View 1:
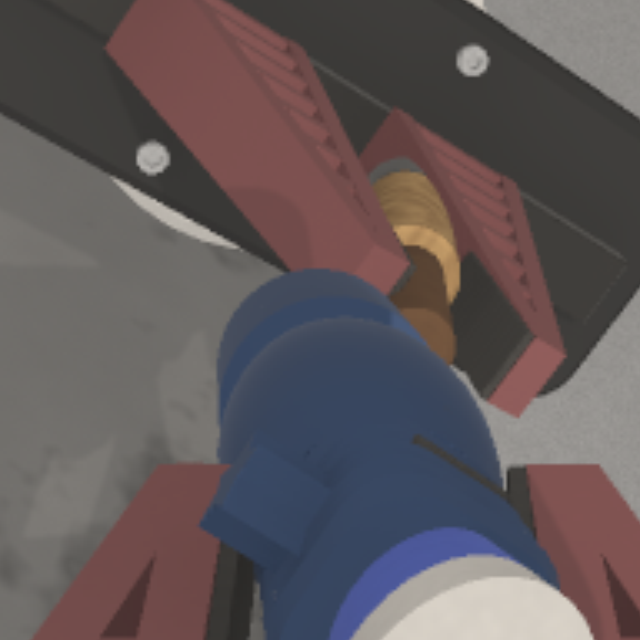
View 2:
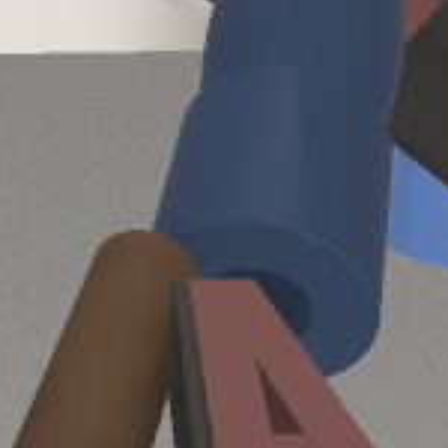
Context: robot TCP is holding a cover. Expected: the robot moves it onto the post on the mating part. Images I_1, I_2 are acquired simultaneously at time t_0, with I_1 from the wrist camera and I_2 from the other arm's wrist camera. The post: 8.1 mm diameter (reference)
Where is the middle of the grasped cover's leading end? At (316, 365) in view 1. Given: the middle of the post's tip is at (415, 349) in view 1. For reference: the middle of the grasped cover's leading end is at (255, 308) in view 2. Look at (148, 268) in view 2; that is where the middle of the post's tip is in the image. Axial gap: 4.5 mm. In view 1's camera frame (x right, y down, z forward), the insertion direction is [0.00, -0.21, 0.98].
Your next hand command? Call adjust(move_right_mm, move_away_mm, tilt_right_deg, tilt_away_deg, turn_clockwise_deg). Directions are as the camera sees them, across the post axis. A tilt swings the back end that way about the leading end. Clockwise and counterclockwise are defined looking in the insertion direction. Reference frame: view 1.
adjust(9.5, -0.4, -6, 9, 0)
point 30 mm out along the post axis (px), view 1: (424, 471)
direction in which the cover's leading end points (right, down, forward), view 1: [-0.12, -0.07, 0.99]
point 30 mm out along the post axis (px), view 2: (214, 84)
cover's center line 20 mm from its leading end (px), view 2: (286, 142)
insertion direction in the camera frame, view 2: [-0.27, 0.44, -0.86]
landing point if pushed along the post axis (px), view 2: (247, 344)
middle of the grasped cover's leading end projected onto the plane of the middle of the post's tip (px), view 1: (318, 350)
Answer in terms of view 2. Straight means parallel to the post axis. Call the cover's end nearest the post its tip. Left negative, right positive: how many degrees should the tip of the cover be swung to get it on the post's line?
-2.6°
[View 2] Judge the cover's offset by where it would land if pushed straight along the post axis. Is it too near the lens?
No
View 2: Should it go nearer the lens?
Yes
